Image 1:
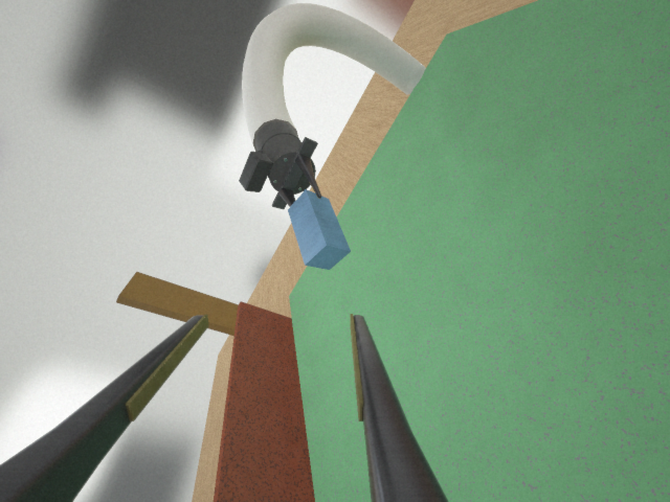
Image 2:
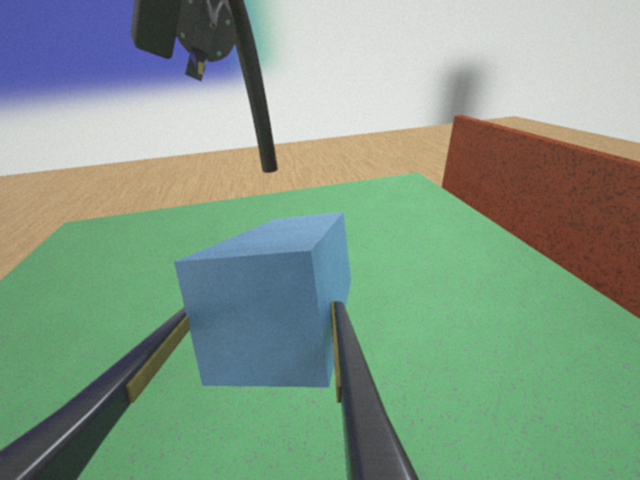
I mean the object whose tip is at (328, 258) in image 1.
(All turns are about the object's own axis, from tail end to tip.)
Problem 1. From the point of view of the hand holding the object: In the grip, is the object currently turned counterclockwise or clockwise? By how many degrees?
Counterclockwise, 7 deg
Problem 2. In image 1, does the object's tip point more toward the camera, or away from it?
Toward
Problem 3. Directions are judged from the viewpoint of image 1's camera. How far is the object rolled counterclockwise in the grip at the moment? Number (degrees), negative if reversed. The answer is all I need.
-7
